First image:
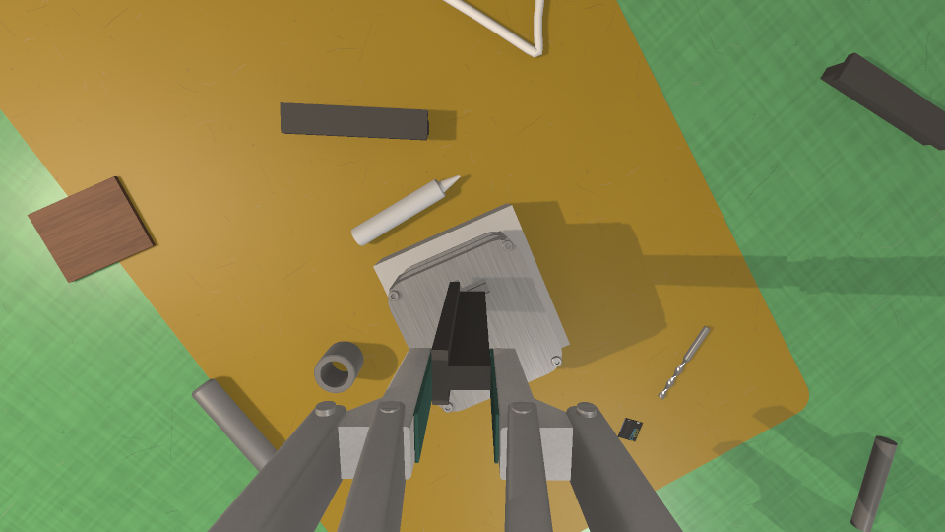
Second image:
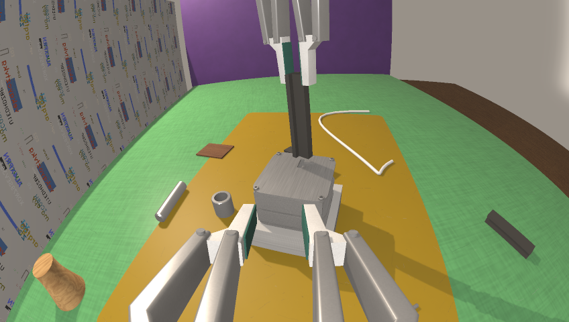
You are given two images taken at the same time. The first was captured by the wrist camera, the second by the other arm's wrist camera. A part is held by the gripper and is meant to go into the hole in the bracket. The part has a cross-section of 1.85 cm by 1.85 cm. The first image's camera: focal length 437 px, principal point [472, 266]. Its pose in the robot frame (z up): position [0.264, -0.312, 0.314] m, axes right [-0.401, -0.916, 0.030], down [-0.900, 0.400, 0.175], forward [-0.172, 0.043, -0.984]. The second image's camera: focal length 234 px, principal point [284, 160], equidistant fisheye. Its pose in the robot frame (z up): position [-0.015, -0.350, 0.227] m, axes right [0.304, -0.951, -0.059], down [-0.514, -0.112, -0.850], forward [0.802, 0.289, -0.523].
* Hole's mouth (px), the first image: [471, 291]
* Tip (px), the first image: [467, 298]
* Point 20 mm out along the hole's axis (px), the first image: [472, 301]
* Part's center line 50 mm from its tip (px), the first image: [464, 330]
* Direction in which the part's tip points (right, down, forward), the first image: [0.01, -0.19, 0.98]
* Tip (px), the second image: [304, 155]
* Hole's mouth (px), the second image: [306, 164]
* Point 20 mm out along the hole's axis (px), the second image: [306, 149]
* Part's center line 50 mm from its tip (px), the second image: [301, 114]
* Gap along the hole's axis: 11.2 mm
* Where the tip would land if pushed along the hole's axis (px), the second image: [304, 163]
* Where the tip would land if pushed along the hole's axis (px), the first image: [467, 293]
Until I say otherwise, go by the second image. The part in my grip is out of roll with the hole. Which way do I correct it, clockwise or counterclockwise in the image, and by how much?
Counterclockwise, by 23.6°.
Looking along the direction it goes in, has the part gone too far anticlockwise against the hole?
No
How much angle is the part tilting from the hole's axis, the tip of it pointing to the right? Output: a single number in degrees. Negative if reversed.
2.4
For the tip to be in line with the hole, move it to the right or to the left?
Right
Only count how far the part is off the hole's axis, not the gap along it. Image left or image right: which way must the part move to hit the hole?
Image right
